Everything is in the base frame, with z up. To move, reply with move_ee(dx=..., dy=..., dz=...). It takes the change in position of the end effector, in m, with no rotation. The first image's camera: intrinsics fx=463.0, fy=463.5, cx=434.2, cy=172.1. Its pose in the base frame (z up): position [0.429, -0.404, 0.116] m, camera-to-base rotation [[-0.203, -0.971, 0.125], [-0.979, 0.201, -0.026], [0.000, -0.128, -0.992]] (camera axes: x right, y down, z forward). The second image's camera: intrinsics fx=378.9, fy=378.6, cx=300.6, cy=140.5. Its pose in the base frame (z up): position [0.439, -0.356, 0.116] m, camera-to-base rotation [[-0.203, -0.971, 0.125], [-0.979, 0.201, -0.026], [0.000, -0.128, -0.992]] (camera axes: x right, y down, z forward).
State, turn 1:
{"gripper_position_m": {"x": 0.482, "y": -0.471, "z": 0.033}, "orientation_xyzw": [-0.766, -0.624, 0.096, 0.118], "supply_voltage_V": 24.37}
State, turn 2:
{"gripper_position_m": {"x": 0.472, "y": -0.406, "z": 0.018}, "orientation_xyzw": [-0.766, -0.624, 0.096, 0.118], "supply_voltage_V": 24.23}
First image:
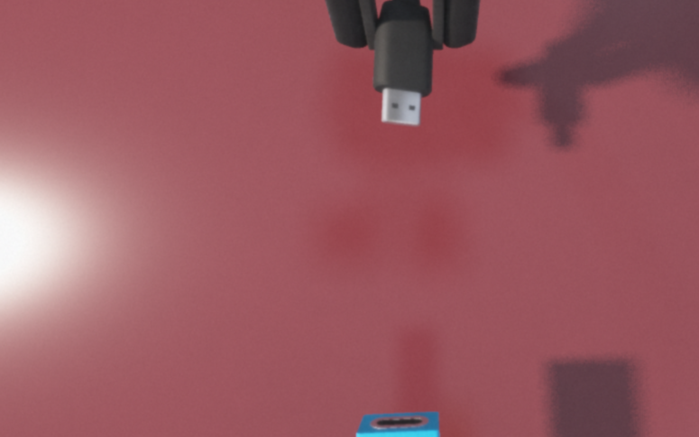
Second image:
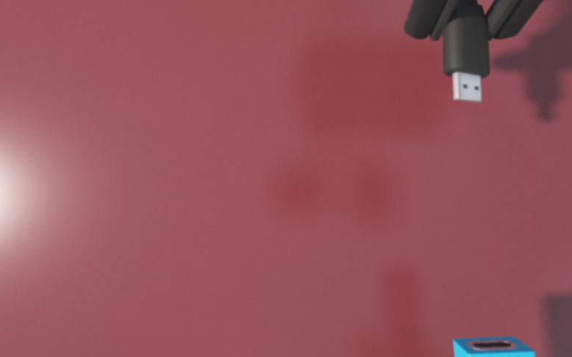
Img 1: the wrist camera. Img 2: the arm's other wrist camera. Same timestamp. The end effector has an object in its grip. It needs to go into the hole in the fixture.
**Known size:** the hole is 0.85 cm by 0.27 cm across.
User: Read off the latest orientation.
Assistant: [-0.766, -0.624, 0.096, 0.118]
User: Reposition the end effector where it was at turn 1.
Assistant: move_ee(dx=0.010, dy=-0.065, dz=0.015)
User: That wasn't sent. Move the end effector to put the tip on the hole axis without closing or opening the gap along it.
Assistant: move_ee(dx=0.000, dy=0.002, dz=0.004)
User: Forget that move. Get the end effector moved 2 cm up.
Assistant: move_ee(dx=0.000, dy=0.000, dz=0.020)
